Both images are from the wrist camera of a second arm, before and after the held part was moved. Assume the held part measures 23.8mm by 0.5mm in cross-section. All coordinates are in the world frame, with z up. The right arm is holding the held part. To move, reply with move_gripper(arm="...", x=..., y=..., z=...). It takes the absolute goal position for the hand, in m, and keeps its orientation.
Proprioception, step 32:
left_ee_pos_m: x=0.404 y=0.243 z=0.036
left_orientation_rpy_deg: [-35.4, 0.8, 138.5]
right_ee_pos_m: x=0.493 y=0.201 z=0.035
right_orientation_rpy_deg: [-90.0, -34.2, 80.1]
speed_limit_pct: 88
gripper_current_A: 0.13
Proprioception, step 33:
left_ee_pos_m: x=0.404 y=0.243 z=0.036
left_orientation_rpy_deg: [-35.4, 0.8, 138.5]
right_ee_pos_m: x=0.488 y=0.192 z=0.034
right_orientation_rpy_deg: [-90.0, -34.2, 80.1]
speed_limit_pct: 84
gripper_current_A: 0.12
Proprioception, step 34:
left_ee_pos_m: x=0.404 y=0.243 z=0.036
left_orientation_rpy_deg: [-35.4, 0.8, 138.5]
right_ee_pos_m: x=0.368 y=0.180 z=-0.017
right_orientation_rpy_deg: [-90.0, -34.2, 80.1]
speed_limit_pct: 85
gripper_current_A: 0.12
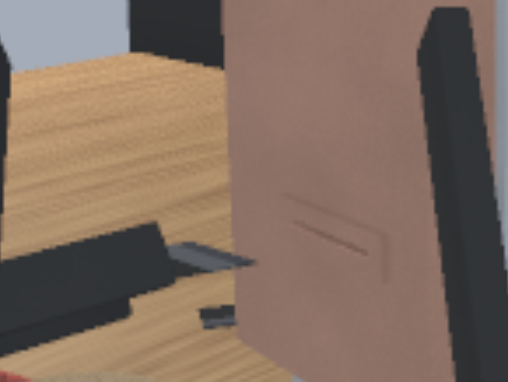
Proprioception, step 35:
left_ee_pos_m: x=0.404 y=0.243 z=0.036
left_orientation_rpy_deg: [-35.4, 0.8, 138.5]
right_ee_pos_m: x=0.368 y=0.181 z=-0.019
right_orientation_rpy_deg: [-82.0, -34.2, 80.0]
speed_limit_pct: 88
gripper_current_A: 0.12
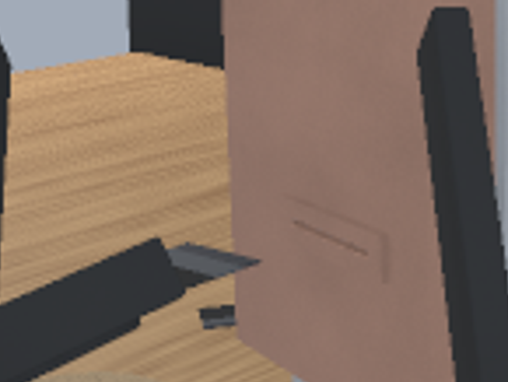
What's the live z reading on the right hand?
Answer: -0.019 m
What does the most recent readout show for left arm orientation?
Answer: [-35.4, 0.8, 138.5]
